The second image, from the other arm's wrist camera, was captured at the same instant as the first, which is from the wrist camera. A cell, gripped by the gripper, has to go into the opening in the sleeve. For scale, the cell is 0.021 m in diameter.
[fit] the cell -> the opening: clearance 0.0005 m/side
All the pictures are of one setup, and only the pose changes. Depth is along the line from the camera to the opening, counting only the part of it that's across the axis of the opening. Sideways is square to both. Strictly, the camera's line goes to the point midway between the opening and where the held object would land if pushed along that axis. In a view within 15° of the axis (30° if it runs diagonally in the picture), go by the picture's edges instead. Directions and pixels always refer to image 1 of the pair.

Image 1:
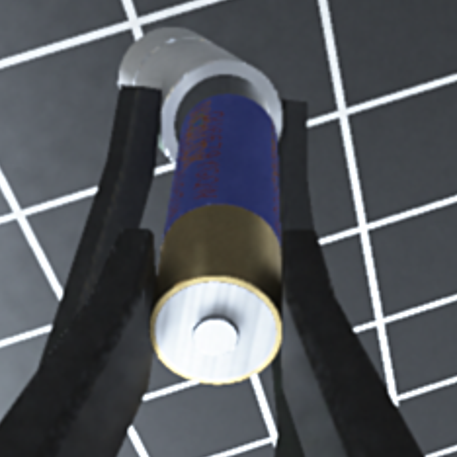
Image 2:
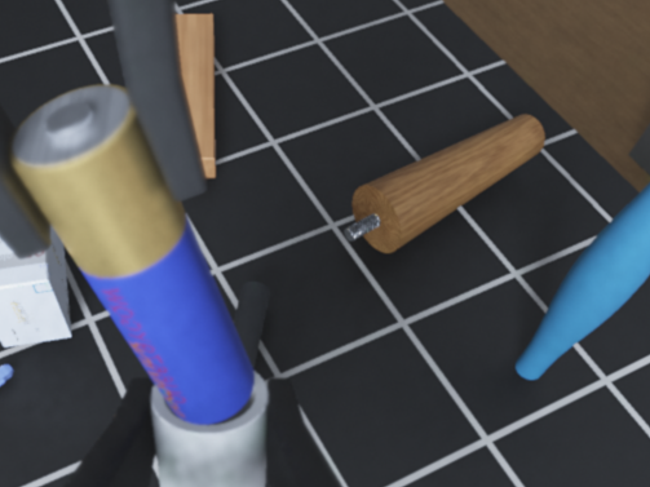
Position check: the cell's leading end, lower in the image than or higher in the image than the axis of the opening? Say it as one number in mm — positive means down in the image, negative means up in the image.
2

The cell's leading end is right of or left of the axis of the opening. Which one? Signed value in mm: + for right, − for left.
0

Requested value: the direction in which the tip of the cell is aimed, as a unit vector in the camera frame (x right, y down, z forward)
[0.00, -0.50, 0.87]

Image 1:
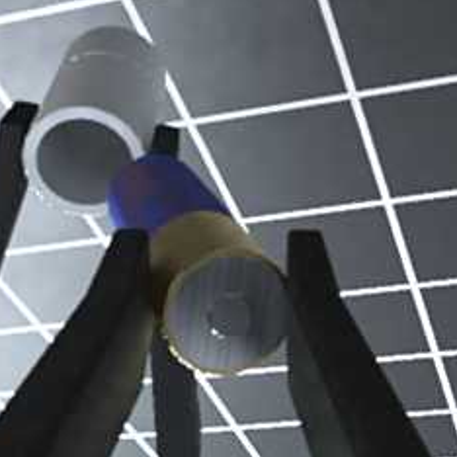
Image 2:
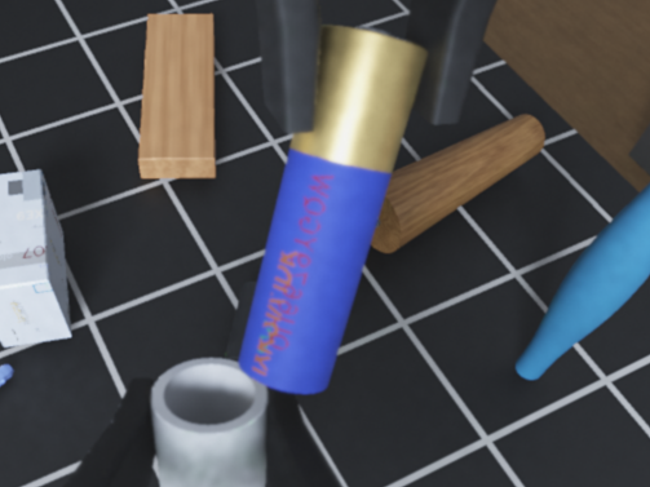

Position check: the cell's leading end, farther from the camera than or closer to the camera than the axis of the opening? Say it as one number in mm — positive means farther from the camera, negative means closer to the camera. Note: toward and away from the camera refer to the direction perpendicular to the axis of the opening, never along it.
0

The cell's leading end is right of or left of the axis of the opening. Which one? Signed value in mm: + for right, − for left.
17

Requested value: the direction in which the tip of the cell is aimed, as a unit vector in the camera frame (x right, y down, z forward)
[-0.26, -0.26, 0.93]

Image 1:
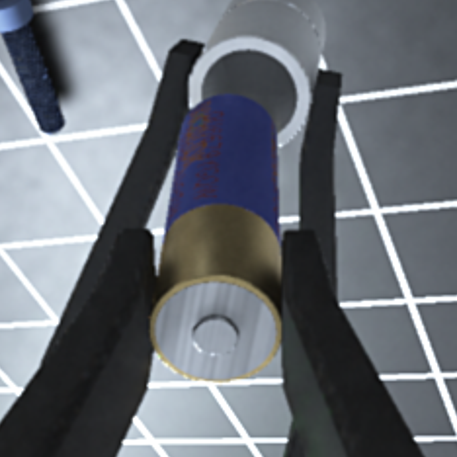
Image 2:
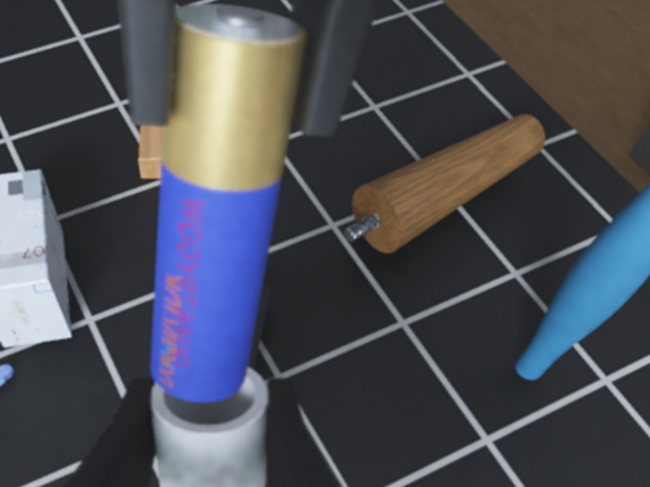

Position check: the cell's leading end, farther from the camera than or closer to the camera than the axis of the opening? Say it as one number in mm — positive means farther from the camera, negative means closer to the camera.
6

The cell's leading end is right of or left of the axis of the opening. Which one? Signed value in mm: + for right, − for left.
-1

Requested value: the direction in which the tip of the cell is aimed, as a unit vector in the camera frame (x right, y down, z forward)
[0.00, -0.50, 0.87]
